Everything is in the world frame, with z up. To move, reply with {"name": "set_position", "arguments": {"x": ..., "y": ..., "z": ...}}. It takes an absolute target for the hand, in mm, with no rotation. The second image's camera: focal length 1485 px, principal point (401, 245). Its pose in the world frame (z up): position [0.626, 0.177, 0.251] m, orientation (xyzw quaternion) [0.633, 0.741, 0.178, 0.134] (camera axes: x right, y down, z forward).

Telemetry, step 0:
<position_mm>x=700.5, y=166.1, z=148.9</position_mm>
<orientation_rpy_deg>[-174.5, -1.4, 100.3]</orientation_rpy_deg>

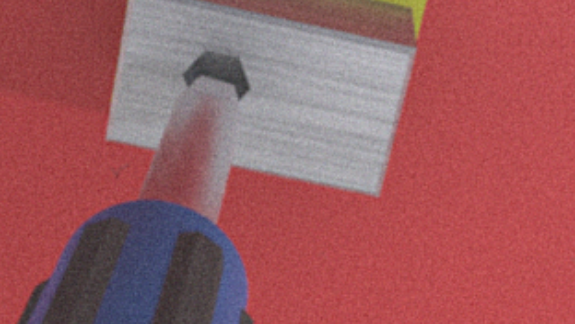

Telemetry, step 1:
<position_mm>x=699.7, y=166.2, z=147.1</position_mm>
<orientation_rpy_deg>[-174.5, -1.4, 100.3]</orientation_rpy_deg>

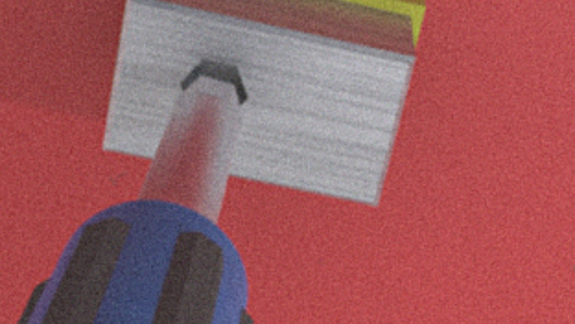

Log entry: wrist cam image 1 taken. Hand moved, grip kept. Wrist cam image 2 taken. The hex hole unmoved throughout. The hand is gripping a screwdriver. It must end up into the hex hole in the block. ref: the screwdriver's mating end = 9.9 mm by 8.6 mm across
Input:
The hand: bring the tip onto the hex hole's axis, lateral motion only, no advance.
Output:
{"name": "set_position", "arguments": {"x": 699.7, "y": 166.2, "z": 147.1}}

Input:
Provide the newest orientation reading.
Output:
[-174.5, -1.4, 100.3]

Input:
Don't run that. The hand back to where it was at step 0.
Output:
{"name": "set_position", "arguments": {"x": 700.5, "y": 166.1, "z": 148.9}}

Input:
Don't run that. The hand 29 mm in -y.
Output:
{"name": "set_position", "arguments": {"x": 699.7, "y": 137.2, "z": 147.1}}
